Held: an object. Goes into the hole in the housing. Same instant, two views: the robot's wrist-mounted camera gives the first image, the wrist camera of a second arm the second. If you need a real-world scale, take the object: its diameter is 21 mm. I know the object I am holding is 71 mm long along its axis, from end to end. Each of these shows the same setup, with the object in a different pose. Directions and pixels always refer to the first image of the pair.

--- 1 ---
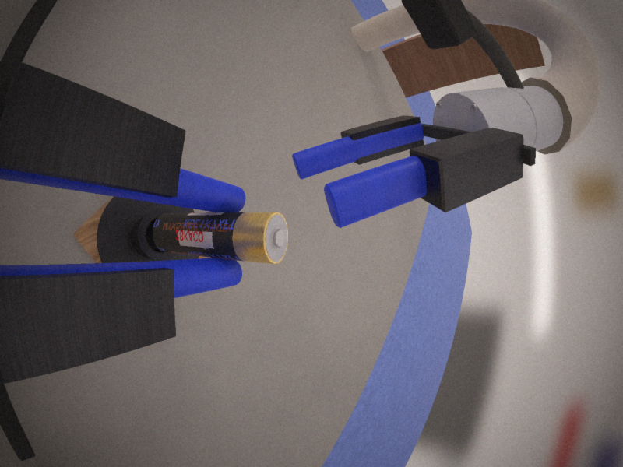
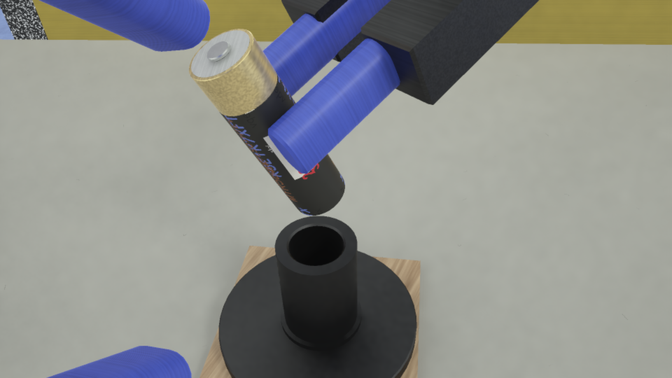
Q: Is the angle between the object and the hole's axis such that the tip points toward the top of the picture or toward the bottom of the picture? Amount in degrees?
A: up, 3 degrees

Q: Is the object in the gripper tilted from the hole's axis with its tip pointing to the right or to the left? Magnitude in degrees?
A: left, 24 degrees
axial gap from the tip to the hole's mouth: 25.4 mm

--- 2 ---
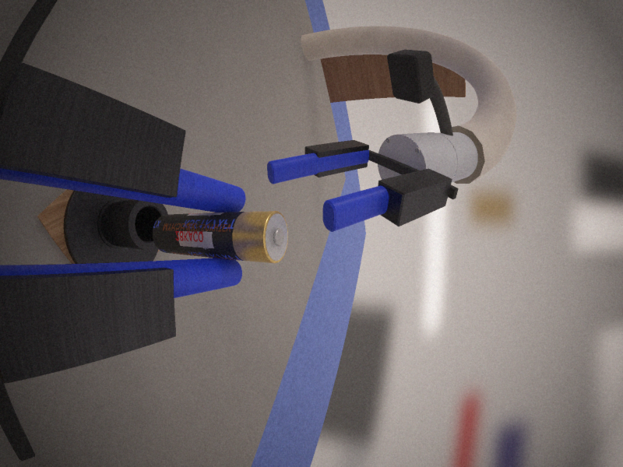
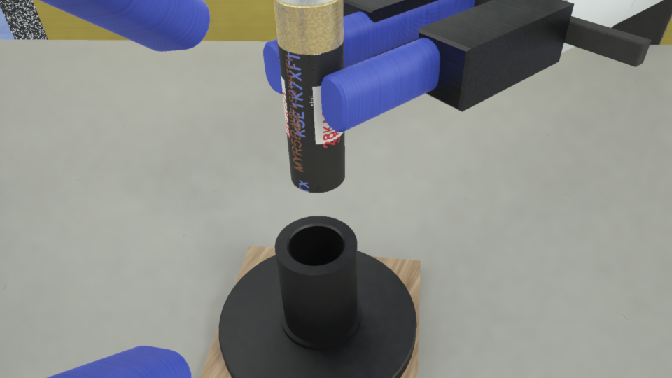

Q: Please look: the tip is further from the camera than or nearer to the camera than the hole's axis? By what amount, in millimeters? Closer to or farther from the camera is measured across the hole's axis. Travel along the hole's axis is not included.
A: nearer, 7.2 mm

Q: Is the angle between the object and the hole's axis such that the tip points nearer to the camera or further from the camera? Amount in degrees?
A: 0 degrees

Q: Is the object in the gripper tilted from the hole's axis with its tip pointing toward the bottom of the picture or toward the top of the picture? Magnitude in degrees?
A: 0 degrees
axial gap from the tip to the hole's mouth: 28.3 mm

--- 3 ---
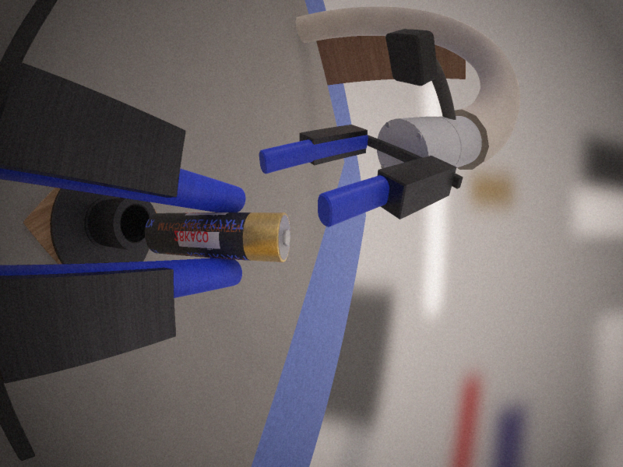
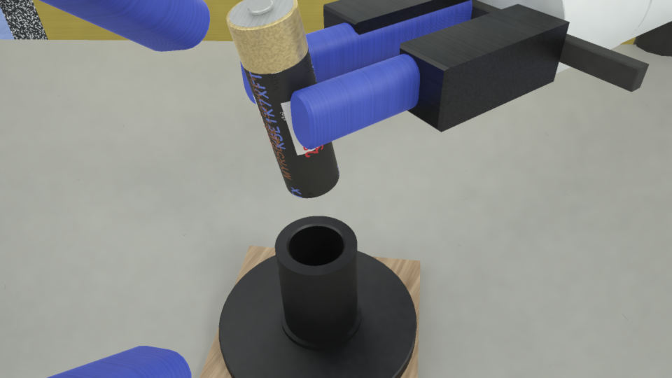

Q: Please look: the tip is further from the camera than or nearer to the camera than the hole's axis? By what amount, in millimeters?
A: nearer, 3.7 mm

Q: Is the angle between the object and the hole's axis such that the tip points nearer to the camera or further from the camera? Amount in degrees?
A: nearer, 11 degrees

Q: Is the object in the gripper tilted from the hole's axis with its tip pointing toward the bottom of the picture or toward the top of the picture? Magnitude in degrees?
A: down, 1 degree
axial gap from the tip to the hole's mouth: 29.2 mm
